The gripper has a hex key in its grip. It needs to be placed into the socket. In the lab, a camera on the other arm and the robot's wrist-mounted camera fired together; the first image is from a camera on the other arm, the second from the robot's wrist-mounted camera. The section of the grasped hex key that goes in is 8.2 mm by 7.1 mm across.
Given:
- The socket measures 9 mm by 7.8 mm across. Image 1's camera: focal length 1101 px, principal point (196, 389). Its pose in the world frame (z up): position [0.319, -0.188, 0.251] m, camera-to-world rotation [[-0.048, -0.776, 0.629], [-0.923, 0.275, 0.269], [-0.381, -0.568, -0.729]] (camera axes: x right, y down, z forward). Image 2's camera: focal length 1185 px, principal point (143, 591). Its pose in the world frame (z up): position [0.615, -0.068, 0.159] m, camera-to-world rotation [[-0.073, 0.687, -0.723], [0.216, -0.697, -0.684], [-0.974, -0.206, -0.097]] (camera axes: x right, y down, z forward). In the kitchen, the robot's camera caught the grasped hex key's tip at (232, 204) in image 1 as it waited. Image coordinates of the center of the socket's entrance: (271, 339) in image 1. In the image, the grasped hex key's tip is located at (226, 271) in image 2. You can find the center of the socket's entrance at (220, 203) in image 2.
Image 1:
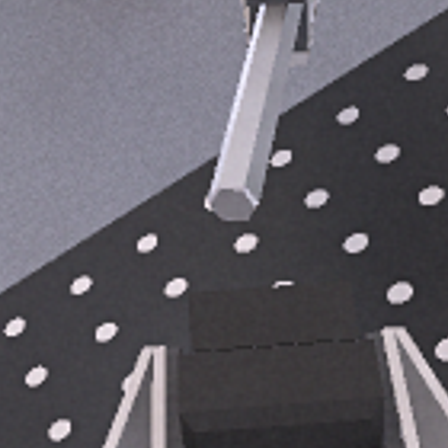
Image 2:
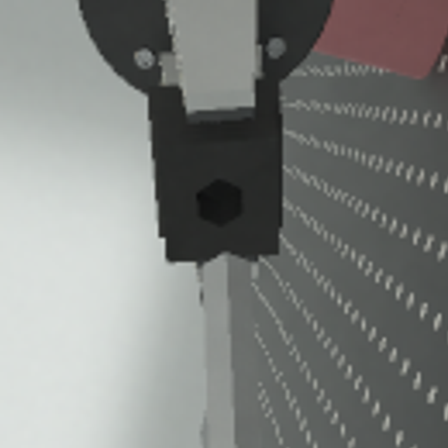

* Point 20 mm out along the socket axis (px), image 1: (262, 246)
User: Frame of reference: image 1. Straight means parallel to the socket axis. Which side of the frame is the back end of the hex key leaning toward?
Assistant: Right
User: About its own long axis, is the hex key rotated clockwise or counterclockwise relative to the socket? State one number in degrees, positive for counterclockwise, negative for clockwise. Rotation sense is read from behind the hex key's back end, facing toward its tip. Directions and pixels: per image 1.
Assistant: 0.0
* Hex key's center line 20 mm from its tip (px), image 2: (231, 367)
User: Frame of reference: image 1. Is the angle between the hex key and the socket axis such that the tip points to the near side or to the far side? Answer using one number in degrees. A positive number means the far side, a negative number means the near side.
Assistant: 0.7
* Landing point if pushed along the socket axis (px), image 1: (242, 342)
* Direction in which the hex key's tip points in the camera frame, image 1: [-0.18, 0.75, -0.64]
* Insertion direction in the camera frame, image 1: [0.02, 0.74, -0.67]
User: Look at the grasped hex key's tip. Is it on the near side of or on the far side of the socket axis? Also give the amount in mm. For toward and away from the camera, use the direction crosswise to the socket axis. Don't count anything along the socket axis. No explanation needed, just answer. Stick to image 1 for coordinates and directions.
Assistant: 0.1 mm to the far side
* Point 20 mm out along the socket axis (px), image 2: (224, 261)
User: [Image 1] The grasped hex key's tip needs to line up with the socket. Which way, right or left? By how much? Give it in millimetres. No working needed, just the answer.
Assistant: 4.1 mm right
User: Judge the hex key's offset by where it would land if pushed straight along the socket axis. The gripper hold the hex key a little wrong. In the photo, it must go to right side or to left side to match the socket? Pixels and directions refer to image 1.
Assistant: Right side
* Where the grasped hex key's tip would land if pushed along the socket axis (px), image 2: (219, 180)
